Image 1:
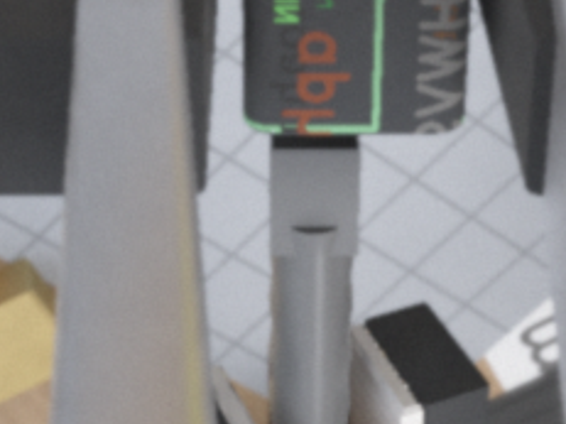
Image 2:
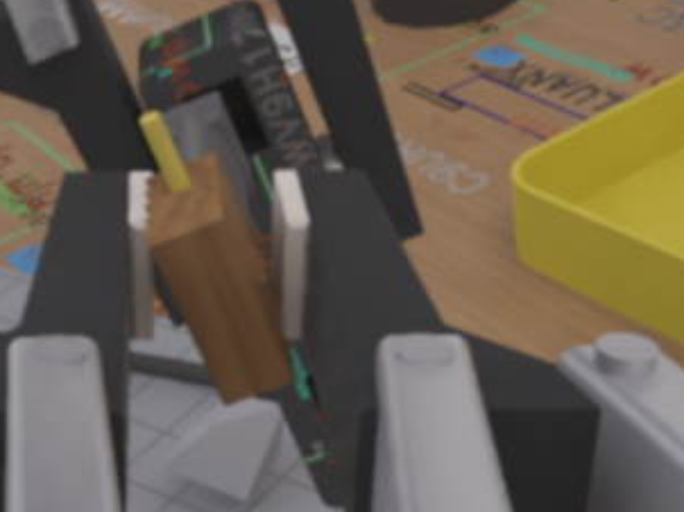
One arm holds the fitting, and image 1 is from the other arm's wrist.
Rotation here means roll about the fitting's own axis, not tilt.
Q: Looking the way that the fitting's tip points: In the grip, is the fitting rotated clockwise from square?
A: No

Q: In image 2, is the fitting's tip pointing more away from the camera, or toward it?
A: Away

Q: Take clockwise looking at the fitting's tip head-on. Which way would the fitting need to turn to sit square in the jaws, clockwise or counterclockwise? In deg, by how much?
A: Counterclockwise, 23°

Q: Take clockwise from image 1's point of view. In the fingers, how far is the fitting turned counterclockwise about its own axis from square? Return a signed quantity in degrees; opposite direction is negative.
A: -23
